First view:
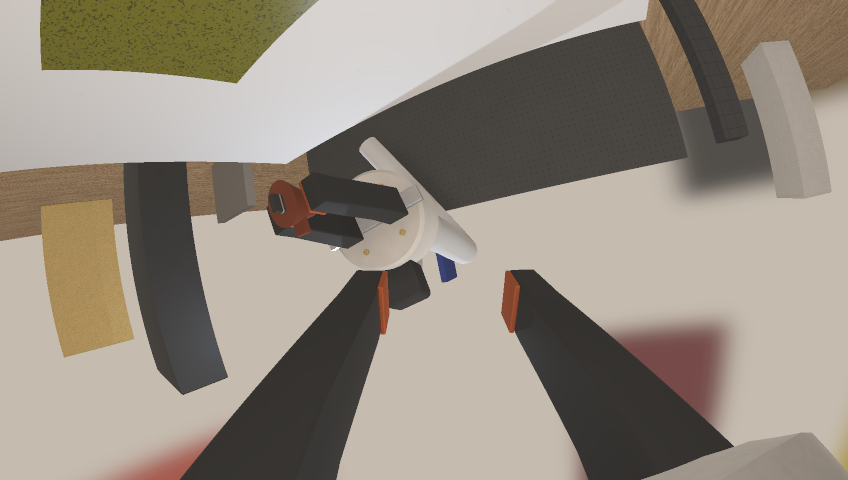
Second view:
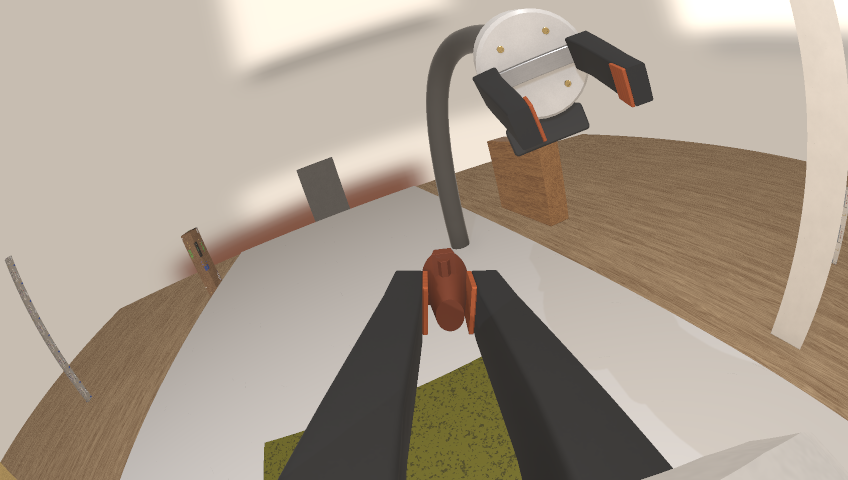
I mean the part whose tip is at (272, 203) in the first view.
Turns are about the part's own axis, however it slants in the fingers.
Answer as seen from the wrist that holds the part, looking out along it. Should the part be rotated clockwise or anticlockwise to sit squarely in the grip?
clockwise
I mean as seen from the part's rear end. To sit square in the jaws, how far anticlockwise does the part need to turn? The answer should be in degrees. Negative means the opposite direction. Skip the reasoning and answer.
-7
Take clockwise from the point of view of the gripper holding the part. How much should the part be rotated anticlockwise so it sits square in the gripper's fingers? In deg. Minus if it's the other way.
-7
